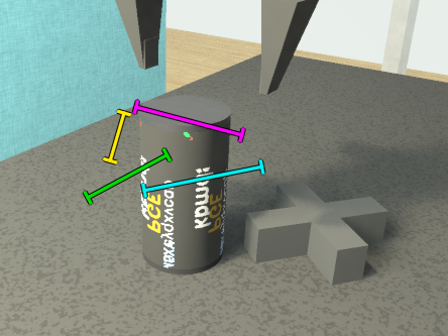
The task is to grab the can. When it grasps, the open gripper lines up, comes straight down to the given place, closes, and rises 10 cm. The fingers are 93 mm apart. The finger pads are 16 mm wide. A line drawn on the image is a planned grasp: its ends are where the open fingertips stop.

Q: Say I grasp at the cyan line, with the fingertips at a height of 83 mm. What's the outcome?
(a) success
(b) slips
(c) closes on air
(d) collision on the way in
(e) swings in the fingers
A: b
